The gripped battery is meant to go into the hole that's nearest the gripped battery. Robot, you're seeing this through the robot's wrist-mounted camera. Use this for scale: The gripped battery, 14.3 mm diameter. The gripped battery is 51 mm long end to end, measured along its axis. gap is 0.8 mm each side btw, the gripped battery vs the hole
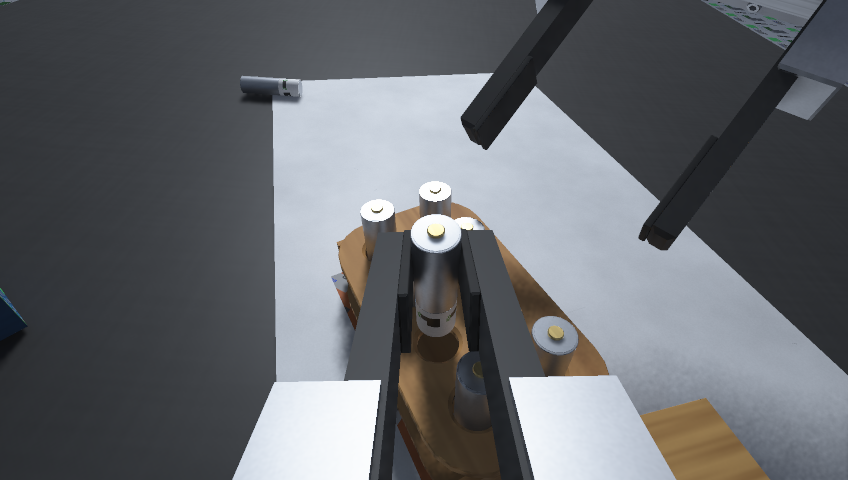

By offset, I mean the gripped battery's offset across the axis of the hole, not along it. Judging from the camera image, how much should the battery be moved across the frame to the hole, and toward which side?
1 mm toward the right
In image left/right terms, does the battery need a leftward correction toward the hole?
No
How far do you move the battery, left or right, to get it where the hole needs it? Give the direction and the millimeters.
1 mm right
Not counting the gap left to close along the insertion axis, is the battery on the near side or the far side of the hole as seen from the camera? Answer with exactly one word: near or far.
far
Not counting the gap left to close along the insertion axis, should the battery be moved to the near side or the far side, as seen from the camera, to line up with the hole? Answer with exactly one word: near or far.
near
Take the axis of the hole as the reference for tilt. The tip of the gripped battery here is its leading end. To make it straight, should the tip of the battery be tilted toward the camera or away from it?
The tip should be tilted 6° toward the camera.
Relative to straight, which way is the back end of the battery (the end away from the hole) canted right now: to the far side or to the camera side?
Camera side
